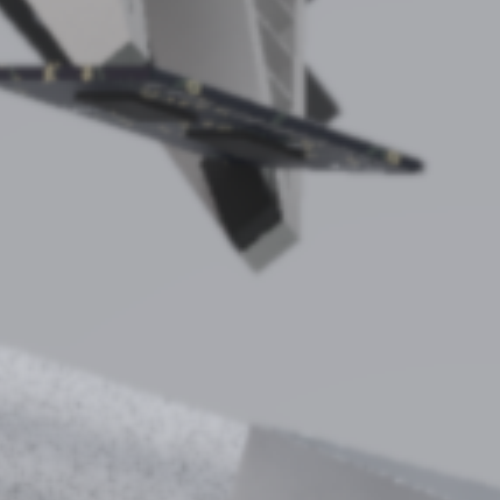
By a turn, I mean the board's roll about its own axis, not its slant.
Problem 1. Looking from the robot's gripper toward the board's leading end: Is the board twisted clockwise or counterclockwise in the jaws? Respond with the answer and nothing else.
Clockwise
